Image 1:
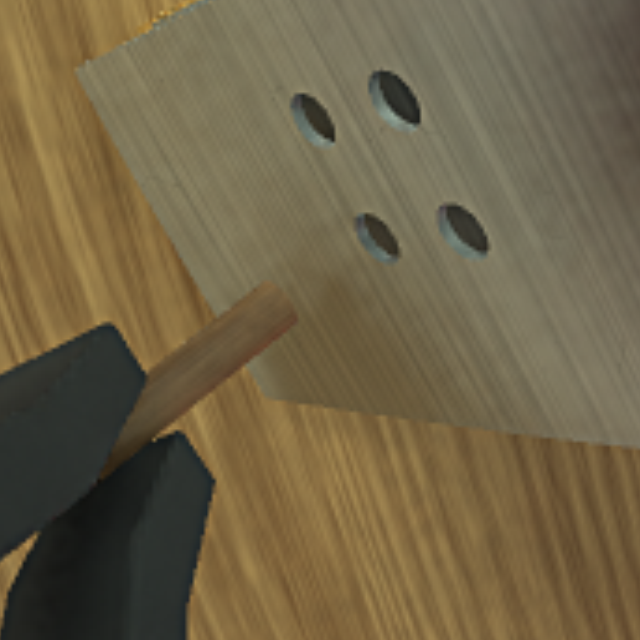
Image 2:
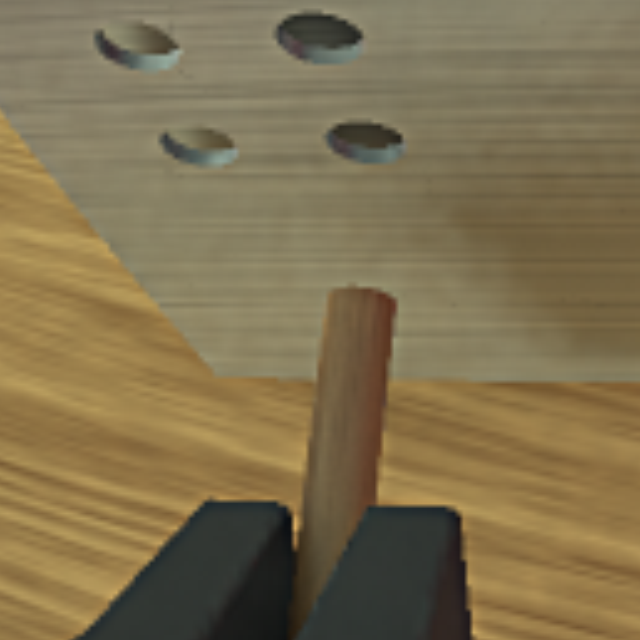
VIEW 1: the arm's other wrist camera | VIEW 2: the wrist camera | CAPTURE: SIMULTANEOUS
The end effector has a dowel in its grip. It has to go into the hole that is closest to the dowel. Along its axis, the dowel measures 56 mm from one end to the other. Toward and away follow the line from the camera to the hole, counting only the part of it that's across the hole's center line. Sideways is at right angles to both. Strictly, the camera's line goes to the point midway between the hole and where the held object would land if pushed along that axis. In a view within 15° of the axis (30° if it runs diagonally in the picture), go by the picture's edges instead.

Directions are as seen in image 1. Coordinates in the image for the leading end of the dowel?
(278, 303)
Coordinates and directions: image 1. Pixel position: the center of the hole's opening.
(376, 238)
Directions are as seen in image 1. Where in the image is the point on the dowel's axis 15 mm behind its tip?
(201, 364)
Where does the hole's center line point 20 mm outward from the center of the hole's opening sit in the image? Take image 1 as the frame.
(279, 317)
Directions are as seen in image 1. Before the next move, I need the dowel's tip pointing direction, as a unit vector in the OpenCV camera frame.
[0.66, -0.52, 0.55]
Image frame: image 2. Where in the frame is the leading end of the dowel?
(361, 301)
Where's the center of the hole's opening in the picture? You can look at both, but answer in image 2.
(366, 143)
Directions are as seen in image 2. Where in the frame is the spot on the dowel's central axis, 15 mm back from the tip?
(346, 433)
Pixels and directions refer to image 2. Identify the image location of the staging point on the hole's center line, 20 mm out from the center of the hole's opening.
(342, 310)
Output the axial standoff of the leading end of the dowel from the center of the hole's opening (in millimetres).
16.4
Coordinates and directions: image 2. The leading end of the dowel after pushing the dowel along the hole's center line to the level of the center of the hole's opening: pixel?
(379, 168)
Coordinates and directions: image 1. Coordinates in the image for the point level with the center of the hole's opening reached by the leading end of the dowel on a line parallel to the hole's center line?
(356, 241)
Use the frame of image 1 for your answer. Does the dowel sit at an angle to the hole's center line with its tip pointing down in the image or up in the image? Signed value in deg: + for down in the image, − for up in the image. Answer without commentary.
0.1
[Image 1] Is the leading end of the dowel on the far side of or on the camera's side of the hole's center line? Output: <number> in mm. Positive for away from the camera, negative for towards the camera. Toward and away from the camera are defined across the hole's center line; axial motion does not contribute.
5.2
